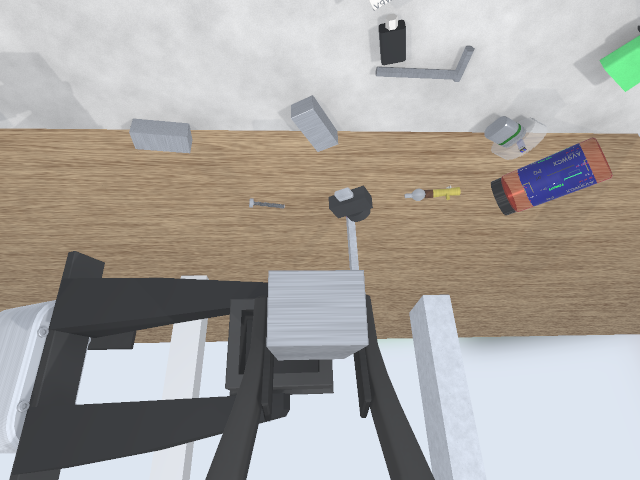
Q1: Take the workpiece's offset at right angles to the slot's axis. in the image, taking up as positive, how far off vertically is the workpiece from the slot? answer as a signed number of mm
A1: +1.7 mm
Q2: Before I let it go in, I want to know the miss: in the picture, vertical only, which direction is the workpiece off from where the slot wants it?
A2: Up
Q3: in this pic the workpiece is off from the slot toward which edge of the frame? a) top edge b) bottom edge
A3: a
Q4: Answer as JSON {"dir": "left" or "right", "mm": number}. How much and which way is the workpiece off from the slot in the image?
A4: {"dir": "right", "mm": 11.5}
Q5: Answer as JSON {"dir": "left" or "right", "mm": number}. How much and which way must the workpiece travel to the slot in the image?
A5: {"dir": "left", "mm": 11.5}
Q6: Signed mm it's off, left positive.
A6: -11.5 mm
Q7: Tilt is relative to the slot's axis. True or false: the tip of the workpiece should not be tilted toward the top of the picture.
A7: True
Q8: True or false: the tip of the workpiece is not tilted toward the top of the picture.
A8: False
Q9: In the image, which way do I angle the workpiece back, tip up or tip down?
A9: Tip down
